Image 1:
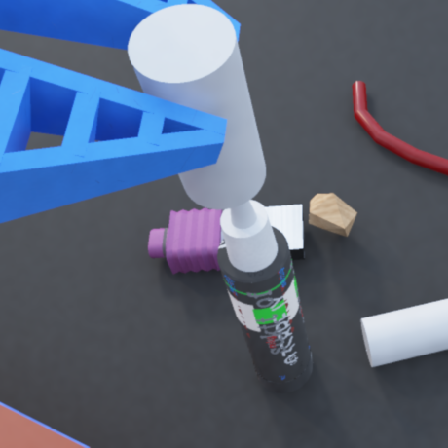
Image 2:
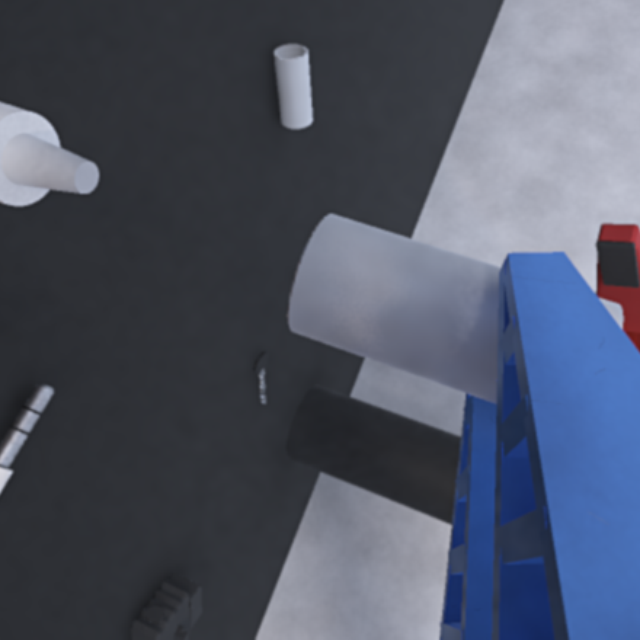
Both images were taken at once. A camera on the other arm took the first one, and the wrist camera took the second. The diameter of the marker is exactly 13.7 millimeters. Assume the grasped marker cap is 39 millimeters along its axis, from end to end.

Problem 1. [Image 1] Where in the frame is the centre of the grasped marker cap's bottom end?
(224, 174)
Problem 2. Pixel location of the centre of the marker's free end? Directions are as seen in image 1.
(237, 194)
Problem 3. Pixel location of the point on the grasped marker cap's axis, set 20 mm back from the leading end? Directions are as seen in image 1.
(205, 115)
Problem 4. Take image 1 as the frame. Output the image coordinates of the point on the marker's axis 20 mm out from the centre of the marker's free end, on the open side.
(222, 140)
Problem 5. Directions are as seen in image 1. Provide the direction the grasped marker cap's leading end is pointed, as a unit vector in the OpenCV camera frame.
[0.00, 0.53, 0.85]
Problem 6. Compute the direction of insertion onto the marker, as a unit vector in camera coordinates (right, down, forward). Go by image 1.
[0.02, 0.62, 0.78]
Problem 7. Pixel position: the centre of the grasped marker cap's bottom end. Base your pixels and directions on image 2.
(312, 272)
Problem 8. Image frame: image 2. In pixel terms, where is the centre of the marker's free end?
(86, 177)
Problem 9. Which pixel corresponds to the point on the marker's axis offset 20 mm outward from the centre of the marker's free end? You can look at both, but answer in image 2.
(223, 216)
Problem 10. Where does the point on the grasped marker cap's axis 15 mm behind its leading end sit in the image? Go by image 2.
(414, 307)
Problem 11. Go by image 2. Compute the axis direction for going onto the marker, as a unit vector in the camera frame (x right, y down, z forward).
[-0.92, -0.28, 0.27]
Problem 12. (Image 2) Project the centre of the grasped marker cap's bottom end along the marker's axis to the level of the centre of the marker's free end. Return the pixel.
(152, 224)
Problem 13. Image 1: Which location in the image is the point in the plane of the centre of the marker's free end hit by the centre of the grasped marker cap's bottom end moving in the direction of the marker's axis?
(245, 246)
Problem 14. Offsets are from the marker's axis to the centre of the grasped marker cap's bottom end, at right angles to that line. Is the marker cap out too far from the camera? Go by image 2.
Yes
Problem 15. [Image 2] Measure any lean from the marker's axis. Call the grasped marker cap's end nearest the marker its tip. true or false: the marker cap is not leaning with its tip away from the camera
true
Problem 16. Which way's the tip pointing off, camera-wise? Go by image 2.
Toward the camera.
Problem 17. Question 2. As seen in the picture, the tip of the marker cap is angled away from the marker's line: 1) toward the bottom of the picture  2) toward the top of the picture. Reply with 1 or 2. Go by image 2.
2
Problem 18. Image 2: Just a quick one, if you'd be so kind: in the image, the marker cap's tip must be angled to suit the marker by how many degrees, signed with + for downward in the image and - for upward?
+2°
